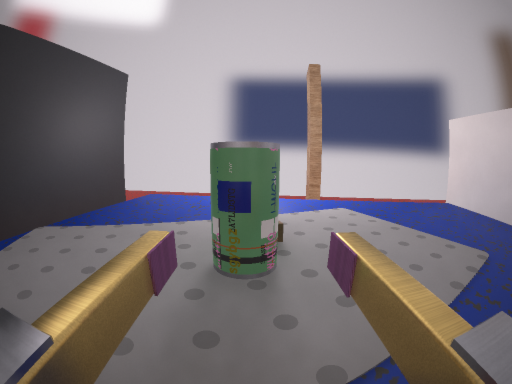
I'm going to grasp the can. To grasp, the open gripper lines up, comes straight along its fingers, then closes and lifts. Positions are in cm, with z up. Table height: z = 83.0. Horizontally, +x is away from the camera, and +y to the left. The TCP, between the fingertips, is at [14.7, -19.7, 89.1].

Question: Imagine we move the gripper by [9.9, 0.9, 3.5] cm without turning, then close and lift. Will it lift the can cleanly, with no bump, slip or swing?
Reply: Yes.

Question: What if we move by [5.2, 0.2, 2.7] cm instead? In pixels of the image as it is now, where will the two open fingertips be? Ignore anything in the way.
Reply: [194, 185] and [307, 186]

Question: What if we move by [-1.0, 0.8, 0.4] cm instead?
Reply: [154, 247] and [321, 250]

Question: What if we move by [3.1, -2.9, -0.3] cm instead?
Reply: [233, 237] and [353, 235]

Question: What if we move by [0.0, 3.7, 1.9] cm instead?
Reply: [115, 212] and [261, 216]
